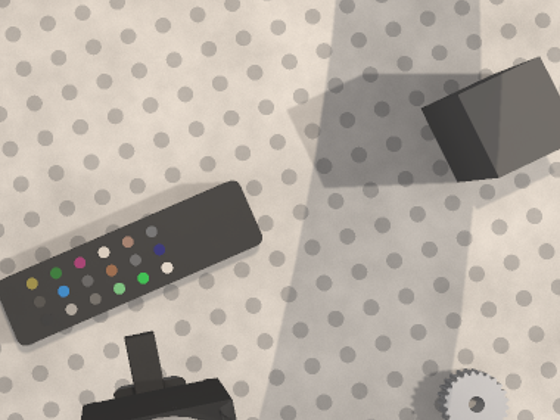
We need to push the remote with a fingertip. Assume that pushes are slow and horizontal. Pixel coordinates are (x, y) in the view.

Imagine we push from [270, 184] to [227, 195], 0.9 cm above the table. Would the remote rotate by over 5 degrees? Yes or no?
No
